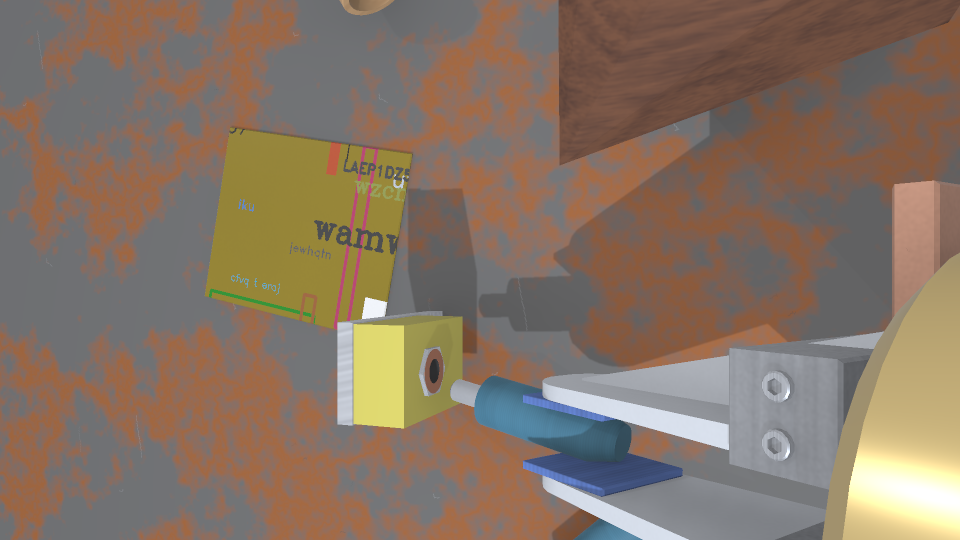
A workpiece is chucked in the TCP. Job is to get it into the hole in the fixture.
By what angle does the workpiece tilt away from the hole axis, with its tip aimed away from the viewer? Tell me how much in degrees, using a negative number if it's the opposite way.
14
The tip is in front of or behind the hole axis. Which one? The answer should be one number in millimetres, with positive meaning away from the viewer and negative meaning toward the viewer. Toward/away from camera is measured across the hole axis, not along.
9
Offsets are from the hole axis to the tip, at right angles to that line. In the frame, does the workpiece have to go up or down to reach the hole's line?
It has to go up in the frame.
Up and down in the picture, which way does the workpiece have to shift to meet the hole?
Up
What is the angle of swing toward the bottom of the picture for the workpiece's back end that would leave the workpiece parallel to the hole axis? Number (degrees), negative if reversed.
-11
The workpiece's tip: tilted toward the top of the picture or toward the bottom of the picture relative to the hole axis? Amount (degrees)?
up, 11 degrees
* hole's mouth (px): x=434, y=371
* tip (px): x=454, y=389
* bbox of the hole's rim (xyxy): [429, 358, 439, 383]
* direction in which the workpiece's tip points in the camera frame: [-0.79, -0.15, 0.59]
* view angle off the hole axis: 65 degrees
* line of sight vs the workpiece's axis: 54 degrees
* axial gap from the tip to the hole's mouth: 2 mm
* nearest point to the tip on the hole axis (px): x=440, y=371
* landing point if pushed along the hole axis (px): x=448, y=388
